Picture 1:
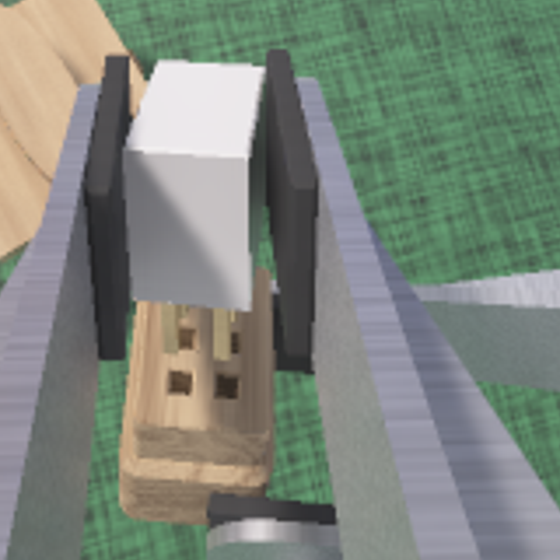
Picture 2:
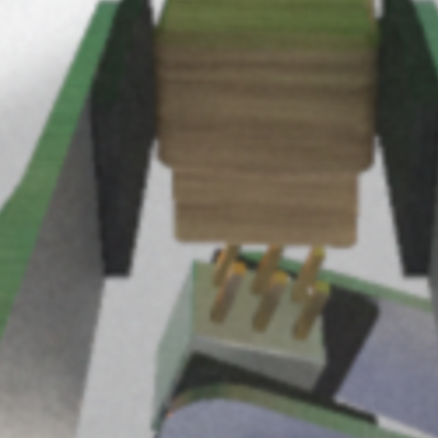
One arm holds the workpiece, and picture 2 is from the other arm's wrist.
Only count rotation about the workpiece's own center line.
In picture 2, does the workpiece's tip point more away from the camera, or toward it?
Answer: Toward

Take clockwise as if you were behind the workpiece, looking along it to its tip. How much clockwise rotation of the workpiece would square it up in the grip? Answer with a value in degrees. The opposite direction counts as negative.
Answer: -10

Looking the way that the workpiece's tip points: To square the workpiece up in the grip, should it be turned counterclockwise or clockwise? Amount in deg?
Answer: Counterclockwise, 10 deg
